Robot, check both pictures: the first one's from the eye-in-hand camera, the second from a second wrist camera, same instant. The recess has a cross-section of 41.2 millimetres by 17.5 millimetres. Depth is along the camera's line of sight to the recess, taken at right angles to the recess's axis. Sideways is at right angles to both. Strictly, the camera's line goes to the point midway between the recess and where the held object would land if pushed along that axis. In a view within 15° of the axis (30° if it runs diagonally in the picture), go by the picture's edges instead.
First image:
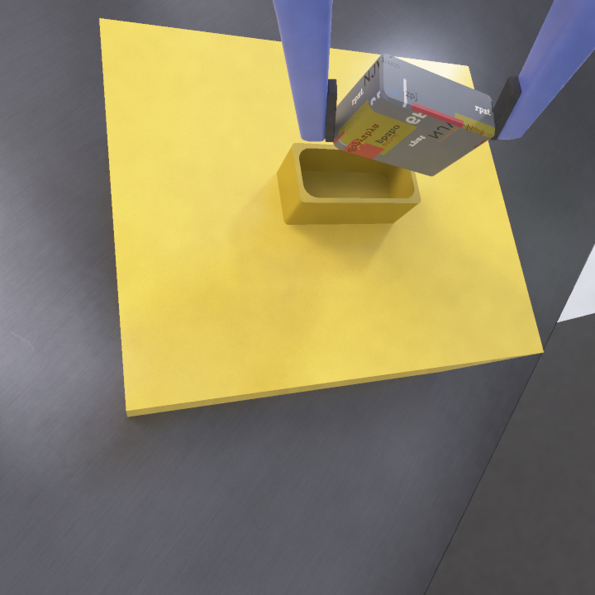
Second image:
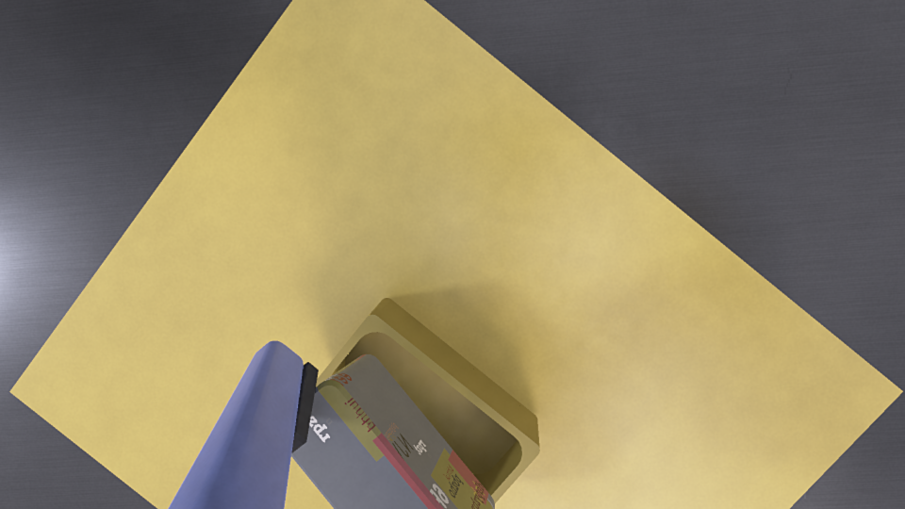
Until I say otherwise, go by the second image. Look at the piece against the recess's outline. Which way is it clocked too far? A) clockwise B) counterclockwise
A
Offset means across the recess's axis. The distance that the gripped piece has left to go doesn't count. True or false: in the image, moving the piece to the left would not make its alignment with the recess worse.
False
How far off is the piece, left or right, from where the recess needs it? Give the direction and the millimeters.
1 mm left
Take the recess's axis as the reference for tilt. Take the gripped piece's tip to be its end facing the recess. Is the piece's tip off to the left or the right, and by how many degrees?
The right, 5°
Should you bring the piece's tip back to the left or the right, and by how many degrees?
The left, 5°
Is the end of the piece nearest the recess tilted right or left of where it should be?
right
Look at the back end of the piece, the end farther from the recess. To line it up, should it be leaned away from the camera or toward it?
Away
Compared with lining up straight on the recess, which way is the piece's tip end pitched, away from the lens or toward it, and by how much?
Away from the lens, 4°
